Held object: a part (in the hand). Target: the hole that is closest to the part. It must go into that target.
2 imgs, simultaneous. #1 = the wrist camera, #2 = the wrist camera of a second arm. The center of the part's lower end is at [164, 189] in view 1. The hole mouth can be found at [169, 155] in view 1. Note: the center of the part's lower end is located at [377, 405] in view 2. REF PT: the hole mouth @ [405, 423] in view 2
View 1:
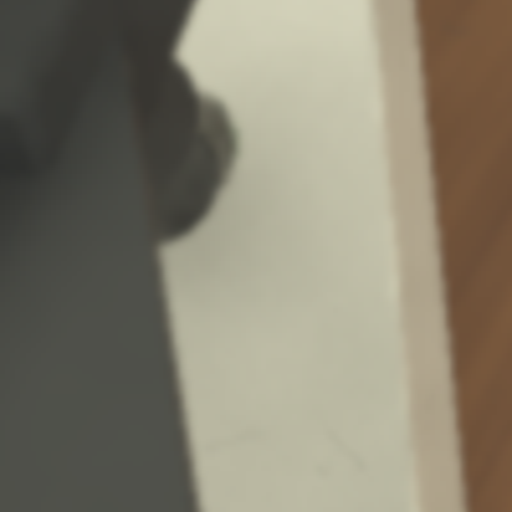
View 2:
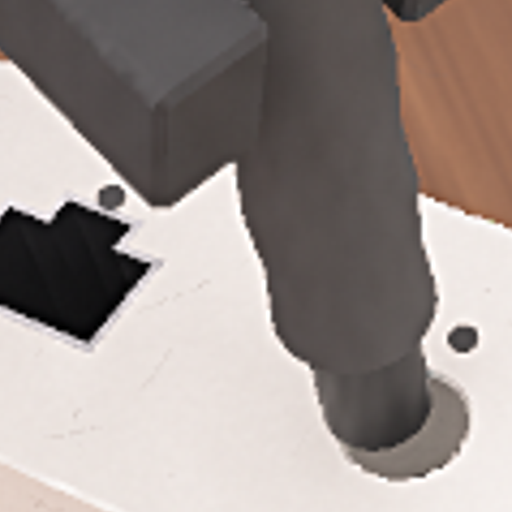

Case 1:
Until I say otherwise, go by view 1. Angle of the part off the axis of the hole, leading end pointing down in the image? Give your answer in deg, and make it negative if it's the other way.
4.5
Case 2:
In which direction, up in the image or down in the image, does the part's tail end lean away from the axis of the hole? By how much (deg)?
4.5 degrees up
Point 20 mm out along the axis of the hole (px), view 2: [348, 222]
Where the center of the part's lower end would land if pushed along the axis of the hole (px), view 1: [166, 190]
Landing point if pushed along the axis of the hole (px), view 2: [378, 409]
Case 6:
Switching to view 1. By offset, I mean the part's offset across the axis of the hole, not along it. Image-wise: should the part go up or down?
Up
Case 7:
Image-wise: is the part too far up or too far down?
Too far down
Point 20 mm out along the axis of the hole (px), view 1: [64, 65]
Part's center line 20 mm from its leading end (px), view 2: [335, 218]
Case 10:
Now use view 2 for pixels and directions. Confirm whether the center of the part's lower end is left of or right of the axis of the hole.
Left
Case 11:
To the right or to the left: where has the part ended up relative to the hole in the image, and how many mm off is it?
To the left, 1.3 mm
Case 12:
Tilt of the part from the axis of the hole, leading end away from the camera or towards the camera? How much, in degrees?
4.1 degrees away
